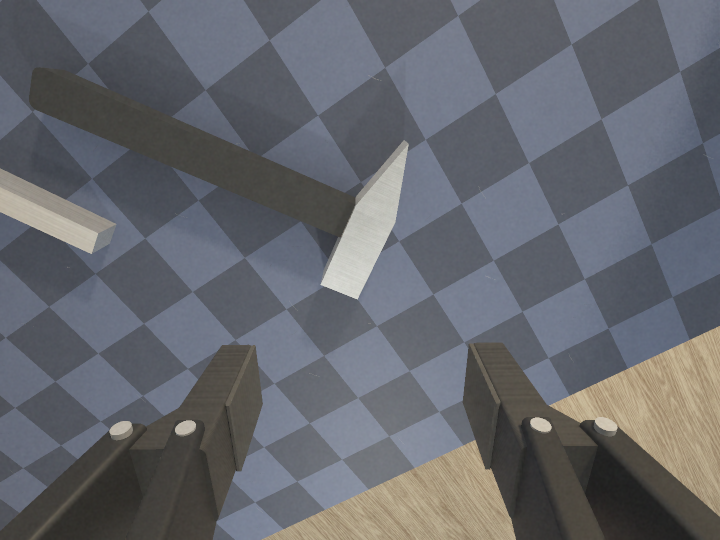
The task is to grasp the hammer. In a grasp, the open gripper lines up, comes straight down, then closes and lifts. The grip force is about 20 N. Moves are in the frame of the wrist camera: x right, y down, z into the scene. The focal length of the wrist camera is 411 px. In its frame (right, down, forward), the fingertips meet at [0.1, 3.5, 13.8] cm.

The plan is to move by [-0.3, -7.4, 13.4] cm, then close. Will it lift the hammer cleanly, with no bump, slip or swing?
No.
